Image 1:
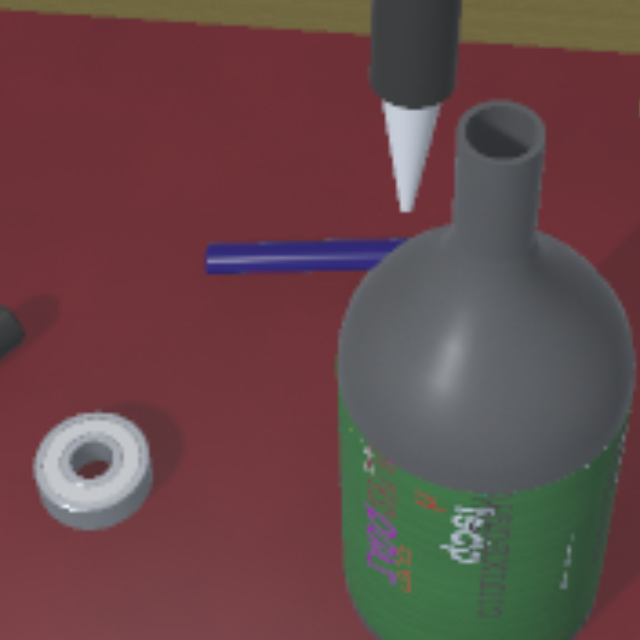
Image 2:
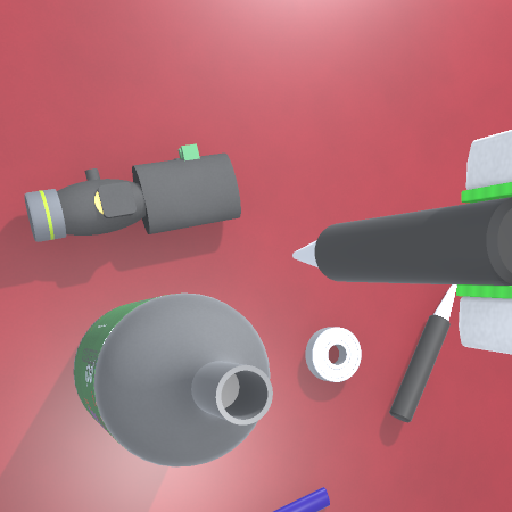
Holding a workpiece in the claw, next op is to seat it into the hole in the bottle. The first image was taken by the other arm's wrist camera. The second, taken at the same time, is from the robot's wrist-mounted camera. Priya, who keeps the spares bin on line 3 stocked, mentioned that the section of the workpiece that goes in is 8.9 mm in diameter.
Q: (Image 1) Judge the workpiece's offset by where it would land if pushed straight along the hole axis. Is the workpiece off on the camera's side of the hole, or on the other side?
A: the camera's side
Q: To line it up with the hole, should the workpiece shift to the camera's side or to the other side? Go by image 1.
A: the other side
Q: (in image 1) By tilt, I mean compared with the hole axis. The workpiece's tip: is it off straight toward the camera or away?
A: Toward, by 4°.
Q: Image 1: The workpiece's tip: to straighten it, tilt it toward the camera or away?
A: Away, by 4°.
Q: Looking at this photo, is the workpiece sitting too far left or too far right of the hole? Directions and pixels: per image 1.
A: It's sitting too far left.
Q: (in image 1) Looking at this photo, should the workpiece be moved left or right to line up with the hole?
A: It should be moved right.
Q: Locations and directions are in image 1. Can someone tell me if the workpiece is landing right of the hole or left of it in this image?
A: It's landing left of it.
